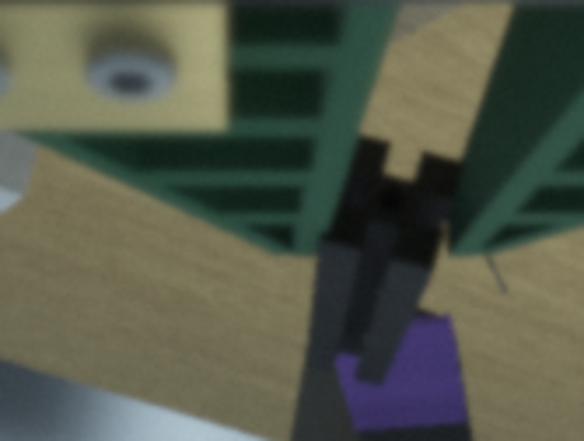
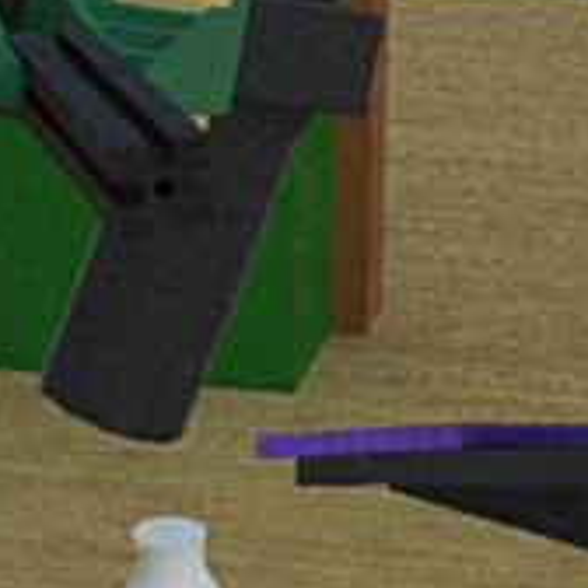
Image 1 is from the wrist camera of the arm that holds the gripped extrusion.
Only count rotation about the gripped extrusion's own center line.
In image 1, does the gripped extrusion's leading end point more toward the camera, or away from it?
away

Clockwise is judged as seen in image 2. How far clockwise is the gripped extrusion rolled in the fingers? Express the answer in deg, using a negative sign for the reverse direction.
-17

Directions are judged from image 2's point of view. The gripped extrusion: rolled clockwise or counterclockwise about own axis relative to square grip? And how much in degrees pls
counterclockwise, 17°

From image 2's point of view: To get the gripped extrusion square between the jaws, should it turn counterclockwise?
no

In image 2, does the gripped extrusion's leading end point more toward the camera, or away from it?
toward
